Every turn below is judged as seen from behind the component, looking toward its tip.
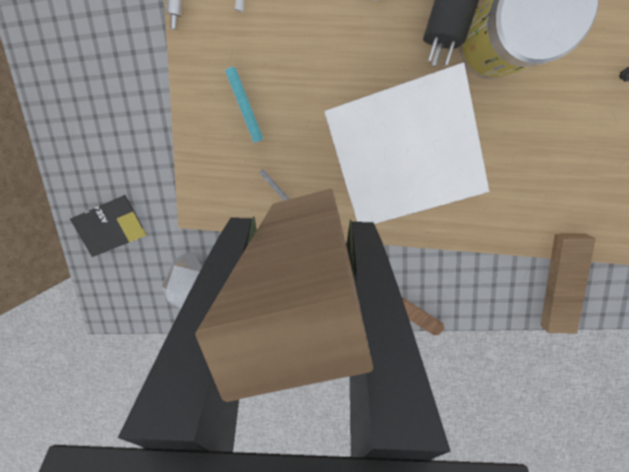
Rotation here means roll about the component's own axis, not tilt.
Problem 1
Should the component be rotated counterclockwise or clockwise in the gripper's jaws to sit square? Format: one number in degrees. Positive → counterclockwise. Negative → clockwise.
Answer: -17
